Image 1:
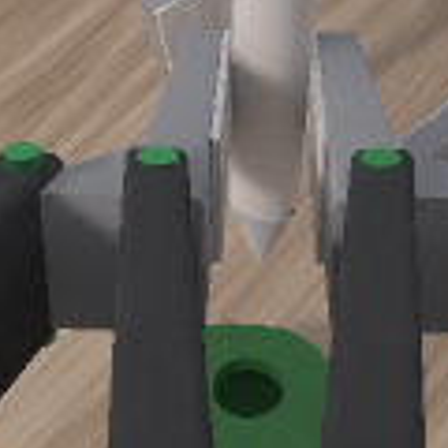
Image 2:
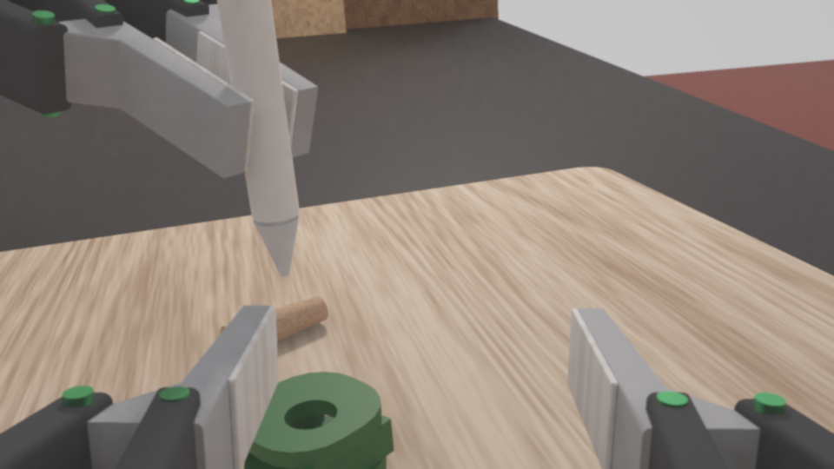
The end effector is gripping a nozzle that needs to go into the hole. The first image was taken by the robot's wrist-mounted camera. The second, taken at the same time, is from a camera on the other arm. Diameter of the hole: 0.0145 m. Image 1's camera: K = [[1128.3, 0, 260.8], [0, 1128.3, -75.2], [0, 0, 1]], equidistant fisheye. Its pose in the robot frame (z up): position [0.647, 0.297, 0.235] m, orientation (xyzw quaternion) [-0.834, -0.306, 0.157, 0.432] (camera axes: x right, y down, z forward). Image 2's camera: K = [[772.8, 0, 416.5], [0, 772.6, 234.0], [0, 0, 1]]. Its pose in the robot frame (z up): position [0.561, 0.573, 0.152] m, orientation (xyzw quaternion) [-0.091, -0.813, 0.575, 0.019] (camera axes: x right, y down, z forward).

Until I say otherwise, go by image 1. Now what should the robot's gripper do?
Shift the nozzle 2.5 mm to the left. Then slide it straight in.
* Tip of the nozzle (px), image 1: x=261, y=258
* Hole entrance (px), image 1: x=248, y=387
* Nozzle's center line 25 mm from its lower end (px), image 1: x=266, y=157
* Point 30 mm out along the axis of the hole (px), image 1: x=247, y=302
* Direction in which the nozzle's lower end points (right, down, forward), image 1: [-0.03, 0.84, 0.55]
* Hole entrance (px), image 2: x=310, y=414
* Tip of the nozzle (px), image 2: x=284, y=274
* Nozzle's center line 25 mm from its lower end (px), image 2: x=270, y=180
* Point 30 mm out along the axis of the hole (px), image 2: x=296, y=314
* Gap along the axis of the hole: 42.2 mm
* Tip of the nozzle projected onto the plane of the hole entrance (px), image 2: x=305, y=419
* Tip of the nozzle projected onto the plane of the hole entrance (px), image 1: x=260, y=384
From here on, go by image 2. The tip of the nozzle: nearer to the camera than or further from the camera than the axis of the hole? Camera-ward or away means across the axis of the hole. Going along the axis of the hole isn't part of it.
Nearer
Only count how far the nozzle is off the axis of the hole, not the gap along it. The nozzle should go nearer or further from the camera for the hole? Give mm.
Further, 2.0 mm.
